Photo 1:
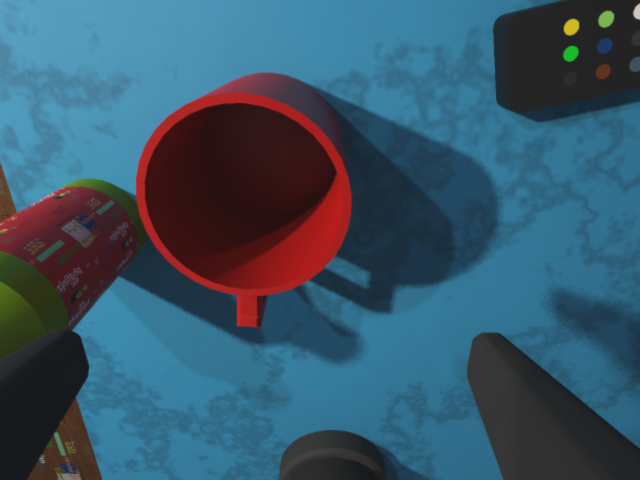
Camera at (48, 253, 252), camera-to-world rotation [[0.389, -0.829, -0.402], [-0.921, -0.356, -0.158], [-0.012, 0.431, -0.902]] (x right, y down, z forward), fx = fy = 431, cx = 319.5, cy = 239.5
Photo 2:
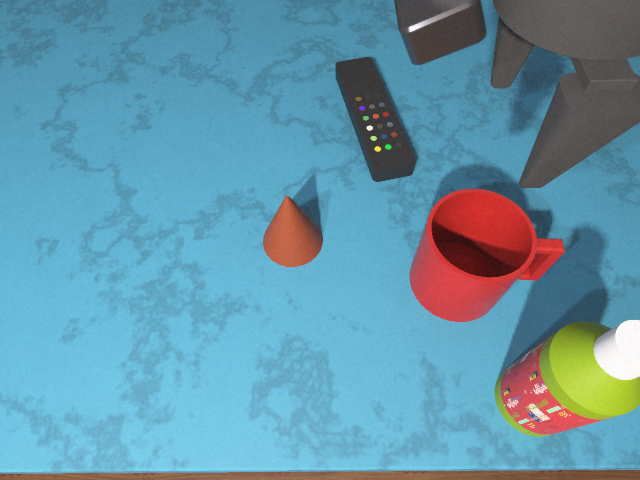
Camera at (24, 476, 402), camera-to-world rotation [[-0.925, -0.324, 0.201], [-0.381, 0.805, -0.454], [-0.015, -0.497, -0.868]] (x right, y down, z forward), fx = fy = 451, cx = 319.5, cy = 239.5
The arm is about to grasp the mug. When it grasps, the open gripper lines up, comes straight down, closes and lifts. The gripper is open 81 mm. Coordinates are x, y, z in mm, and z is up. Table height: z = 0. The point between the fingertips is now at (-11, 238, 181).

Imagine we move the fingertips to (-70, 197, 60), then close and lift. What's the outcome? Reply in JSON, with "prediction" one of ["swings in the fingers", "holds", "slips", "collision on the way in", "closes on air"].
{"prediction": "collision on the way in"}

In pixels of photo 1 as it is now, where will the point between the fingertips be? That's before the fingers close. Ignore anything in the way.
(334, 305)
